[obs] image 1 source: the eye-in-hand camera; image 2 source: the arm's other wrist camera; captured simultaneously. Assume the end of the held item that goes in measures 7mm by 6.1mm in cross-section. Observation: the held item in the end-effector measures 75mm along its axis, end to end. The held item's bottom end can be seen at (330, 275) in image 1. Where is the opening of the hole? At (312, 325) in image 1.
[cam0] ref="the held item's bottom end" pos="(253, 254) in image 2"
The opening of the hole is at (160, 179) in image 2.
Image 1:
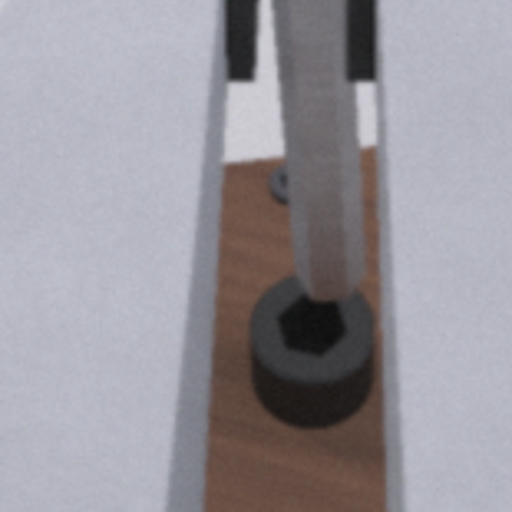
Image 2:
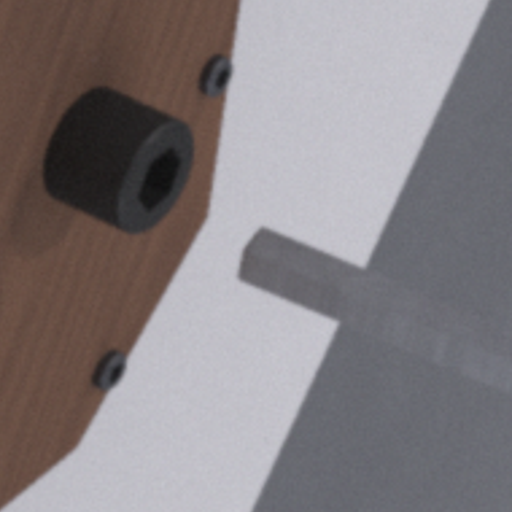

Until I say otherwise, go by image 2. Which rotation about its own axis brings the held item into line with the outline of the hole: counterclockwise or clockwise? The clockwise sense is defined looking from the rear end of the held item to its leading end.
clockwise

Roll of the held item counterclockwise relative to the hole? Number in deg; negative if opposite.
14

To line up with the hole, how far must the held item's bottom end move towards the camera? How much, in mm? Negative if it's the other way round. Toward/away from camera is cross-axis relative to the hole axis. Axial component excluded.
-1.5

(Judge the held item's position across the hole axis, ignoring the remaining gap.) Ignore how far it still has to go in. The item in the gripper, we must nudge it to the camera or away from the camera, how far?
Away from the camera, 1.5 mm.

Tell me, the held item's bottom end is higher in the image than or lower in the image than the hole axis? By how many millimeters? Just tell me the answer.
3.0 mm lower

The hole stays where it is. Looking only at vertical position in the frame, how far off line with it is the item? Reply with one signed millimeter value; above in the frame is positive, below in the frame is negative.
-3.0 mm

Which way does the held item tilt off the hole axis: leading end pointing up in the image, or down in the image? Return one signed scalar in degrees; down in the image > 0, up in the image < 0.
2

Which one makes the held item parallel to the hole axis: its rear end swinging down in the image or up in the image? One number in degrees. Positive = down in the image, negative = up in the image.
2
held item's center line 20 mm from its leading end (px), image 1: (322, 153)
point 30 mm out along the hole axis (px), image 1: (310, 152)
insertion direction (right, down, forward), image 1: [0.00, 0.74, 0.67]
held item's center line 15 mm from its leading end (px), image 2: (381, 308)
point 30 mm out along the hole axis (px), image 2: (409, 295)
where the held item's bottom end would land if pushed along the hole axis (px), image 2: (141, 202)
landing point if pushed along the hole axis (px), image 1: (330, 348)

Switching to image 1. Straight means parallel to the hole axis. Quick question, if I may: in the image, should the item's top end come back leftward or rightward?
It should come back 2° rightward.

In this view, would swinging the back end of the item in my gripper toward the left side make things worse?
Yes

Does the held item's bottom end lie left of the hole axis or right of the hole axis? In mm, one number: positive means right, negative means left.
1.9

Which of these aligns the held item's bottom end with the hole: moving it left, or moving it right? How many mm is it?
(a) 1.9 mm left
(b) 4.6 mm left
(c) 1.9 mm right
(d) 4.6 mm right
a
